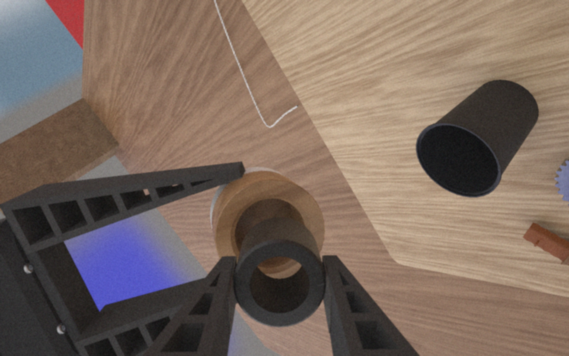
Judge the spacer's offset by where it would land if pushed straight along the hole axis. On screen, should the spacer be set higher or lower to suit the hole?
higher
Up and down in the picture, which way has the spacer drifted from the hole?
Down
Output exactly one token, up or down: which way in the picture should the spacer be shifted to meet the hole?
up
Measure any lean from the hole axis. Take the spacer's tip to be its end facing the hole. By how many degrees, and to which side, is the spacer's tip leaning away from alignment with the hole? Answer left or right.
11.8 degrees, right
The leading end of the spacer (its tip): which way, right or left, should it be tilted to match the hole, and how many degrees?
Left, 11.8°
